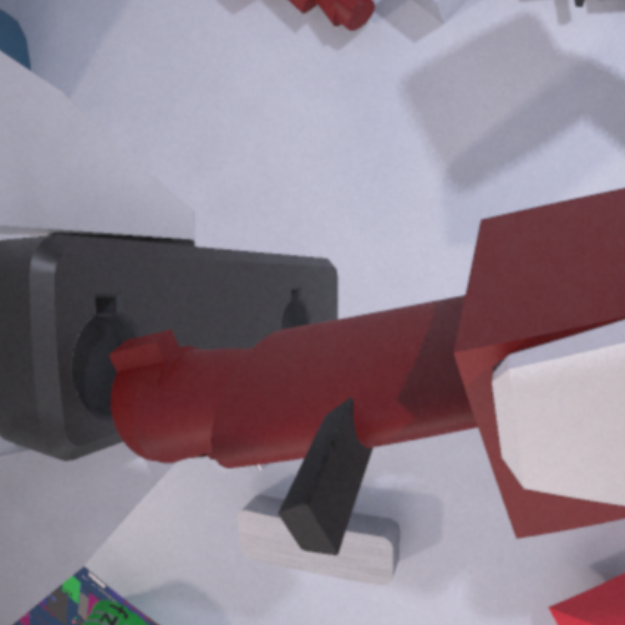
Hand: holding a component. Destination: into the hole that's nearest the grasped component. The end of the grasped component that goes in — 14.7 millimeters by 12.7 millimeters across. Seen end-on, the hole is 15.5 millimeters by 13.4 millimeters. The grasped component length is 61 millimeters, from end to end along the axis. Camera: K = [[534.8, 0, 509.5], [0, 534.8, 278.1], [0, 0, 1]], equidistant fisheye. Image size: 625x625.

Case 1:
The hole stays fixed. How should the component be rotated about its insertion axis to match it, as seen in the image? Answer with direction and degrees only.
clockwise 21 degrees

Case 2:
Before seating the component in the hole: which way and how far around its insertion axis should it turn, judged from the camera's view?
clockwise 21°

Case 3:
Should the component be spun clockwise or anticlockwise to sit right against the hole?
clockwise

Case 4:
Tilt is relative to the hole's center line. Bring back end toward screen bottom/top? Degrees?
Toward screen bottom, 12°

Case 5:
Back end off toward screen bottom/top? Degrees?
Toward screen top, 12°

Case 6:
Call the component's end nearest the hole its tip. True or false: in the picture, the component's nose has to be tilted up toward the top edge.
True

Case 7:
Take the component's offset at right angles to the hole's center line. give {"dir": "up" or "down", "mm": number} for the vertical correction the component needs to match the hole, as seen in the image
{"dir": "up", "mm": 4.7}

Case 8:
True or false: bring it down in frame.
False

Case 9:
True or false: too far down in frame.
True
